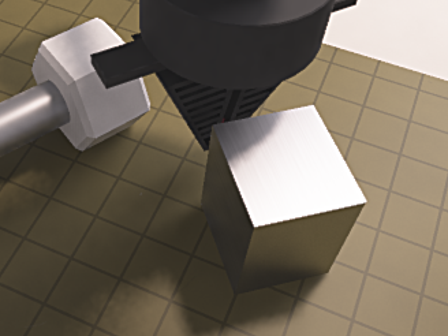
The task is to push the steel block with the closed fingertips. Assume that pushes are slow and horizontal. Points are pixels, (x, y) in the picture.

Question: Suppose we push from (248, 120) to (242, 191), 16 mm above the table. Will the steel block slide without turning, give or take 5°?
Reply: No.
